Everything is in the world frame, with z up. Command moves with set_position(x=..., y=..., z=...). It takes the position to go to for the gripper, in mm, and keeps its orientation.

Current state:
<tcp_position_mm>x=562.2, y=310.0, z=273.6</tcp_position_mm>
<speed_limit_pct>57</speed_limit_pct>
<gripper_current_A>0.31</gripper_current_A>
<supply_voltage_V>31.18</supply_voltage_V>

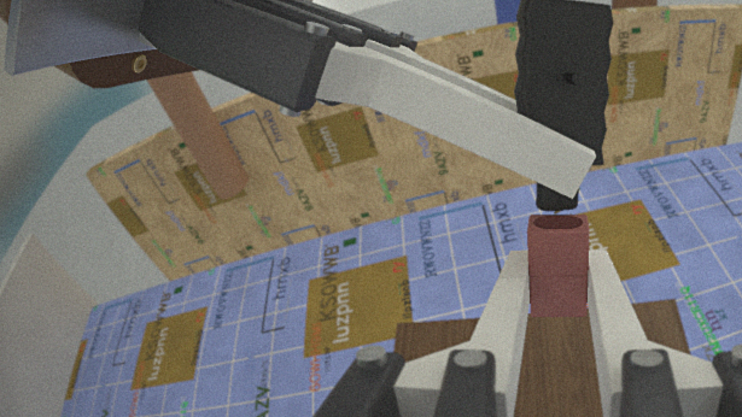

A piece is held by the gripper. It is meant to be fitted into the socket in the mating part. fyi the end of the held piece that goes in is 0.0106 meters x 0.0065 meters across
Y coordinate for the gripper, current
310.0
